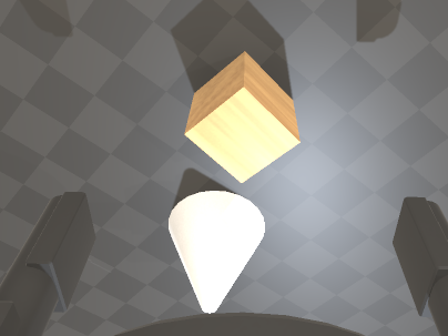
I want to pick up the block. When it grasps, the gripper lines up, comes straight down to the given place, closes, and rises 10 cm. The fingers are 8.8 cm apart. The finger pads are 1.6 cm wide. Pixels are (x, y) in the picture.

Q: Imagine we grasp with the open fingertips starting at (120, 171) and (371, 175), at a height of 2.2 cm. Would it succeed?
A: No
